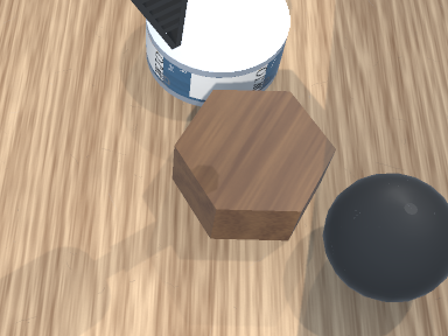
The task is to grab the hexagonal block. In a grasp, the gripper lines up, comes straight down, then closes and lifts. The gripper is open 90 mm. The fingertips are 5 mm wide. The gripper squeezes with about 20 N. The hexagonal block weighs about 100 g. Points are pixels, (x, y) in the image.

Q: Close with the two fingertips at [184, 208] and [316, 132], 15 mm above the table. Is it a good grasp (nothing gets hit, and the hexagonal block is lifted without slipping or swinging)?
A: Yes
